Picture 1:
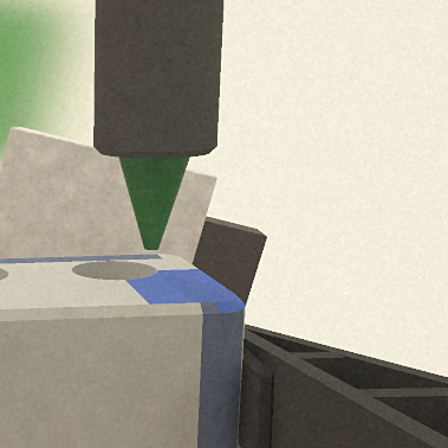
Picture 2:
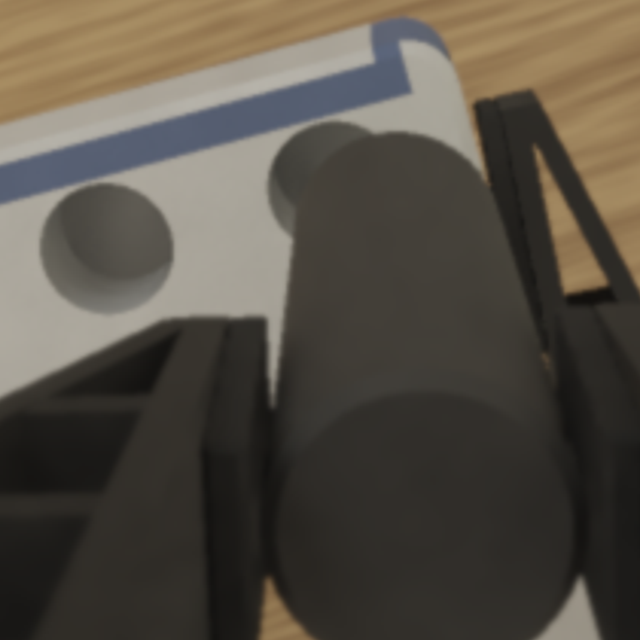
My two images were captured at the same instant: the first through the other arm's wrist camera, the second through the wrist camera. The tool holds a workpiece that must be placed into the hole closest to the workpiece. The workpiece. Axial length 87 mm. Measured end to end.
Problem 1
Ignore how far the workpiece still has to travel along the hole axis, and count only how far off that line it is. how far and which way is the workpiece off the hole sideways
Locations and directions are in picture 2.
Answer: 6 mm right
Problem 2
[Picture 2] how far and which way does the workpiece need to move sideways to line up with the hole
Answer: 6 mm left
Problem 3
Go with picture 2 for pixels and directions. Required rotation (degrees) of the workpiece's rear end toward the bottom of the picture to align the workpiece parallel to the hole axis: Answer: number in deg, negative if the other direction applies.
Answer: -1
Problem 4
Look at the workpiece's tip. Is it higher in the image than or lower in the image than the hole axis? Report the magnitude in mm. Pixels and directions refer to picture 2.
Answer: 0 mm
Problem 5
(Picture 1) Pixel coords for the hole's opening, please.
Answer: [114, 269]
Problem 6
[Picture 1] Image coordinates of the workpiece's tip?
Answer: [151, 248]
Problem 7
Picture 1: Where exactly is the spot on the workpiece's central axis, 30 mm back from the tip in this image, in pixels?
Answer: [157, 51]
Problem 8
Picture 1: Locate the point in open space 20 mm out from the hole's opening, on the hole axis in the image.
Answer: [116, 143]
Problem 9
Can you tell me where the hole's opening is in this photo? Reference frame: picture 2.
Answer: [335, 188]
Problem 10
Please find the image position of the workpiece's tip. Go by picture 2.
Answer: [393, 193]
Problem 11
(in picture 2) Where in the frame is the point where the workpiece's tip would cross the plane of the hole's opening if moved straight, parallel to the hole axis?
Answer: [392, 186]
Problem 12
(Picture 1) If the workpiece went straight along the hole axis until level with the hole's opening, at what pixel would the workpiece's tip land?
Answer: [150, 270]
